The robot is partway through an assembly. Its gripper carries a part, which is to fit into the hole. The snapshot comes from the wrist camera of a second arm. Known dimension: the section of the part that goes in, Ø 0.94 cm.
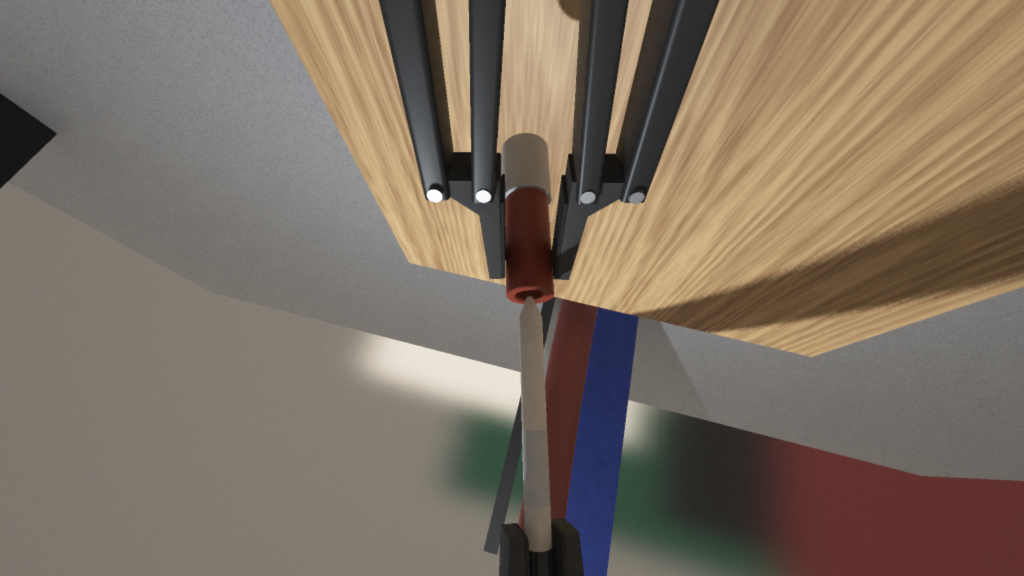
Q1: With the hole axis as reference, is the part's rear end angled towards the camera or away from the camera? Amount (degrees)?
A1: 8 degrees away
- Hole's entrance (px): (530, 296)
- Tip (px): (529, 297)
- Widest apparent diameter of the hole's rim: 28 px
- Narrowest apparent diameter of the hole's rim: 10 px
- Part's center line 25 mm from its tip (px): (531, 359)
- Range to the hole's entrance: 15.2 cm
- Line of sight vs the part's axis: 77 degrees
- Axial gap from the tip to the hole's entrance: 0.3 mm
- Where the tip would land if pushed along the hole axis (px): (529, 296)
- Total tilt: 8 degrees
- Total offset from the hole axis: 0.4 mm
